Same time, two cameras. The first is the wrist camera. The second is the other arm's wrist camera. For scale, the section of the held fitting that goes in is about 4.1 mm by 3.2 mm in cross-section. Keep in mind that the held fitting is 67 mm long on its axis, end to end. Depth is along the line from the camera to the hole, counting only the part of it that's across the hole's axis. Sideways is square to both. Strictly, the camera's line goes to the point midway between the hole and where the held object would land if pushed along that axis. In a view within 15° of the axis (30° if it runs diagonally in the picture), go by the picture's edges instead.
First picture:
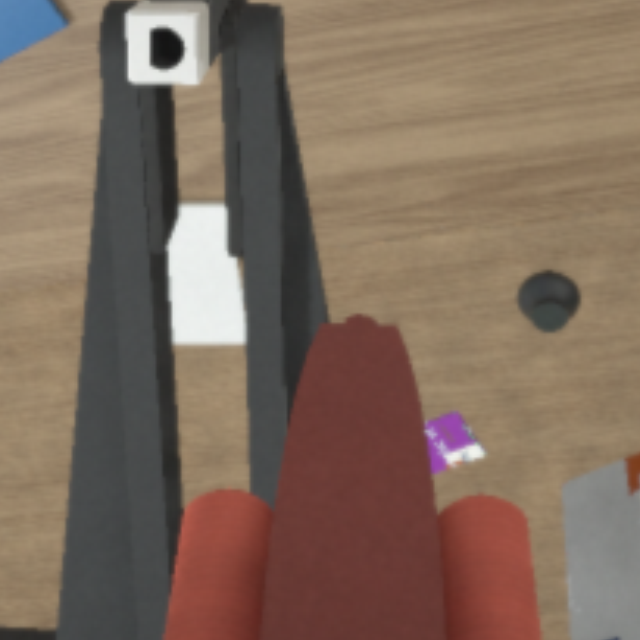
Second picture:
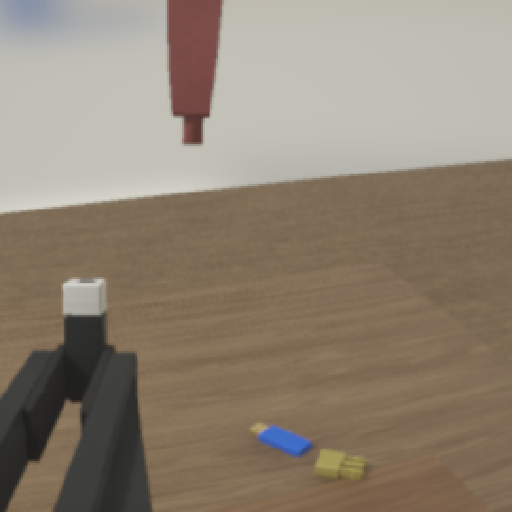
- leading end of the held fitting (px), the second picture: [189, 144]
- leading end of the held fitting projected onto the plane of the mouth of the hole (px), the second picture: [190, 297]

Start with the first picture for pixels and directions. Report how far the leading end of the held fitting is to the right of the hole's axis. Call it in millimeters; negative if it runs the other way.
26

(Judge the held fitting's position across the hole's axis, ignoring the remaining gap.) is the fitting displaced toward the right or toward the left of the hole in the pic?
toward the right
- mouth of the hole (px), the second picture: [84, 281]
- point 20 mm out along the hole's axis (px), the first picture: [117, 99]
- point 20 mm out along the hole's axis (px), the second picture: [83, 178]
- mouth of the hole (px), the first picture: [163, 48]
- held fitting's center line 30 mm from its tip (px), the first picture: [354, 546]

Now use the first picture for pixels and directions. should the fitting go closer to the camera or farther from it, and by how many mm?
closer to the camera, 10 mm
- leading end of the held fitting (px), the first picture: [358, 335]
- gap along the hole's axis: 25 mm
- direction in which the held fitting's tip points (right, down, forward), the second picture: [-0.03, 1.00, 0.06]
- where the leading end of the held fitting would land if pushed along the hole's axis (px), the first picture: [369, 228]

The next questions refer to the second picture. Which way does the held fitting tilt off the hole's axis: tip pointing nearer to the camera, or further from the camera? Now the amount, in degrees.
0°

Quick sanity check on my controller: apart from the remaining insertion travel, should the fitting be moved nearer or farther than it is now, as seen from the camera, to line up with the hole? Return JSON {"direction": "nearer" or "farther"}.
{"direction": "farther"}
